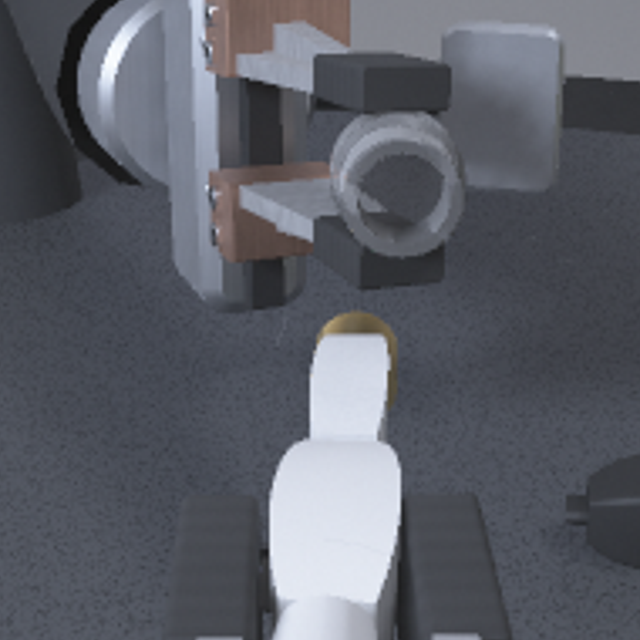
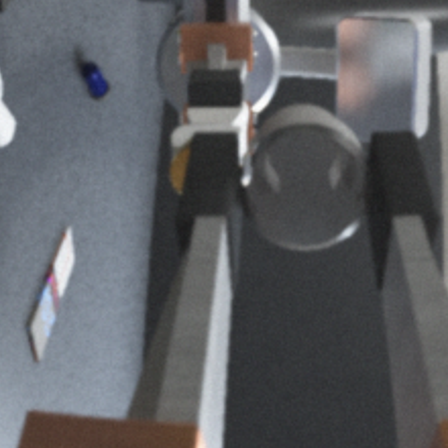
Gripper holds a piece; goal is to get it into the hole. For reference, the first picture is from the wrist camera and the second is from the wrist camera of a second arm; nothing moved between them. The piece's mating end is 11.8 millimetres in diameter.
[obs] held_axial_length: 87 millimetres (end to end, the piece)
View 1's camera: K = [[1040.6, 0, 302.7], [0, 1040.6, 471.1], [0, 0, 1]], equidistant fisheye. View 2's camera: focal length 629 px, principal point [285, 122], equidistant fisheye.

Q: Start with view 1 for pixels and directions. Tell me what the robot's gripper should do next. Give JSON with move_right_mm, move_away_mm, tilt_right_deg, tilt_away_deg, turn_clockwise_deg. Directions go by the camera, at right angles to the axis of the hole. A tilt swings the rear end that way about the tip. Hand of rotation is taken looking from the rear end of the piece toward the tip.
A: {"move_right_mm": 9.7, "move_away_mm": -19.8, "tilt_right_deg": 4, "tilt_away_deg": -1, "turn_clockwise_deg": 0}
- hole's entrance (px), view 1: [403, 199]
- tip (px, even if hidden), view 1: [357, 348]
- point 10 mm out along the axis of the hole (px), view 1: [408, 216]
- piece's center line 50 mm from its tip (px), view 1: [338, 537]
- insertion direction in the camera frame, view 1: [0.03, -0.47, 0.88]
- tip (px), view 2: [198, 174]
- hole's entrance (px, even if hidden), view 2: [302, 150]
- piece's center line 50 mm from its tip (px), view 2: [216, 131]
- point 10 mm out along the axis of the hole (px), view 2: [300, 138]
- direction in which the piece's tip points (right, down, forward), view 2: [0.03, 0.16, -0.99]
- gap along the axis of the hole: 5.7 mm
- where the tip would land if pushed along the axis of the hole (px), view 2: [194, 182]
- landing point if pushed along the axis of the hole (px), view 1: [356, 334]
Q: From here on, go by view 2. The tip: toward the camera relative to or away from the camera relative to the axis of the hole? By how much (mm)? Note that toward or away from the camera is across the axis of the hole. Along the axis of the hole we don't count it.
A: away, 10.7 mm
